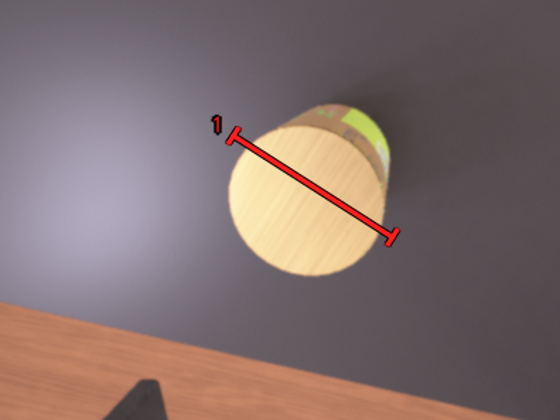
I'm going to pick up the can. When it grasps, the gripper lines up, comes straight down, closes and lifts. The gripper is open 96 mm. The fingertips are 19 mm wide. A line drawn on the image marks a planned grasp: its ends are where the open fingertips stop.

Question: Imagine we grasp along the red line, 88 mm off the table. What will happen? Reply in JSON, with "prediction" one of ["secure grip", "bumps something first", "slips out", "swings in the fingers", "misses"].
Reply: {"prediction": "secure grip"}
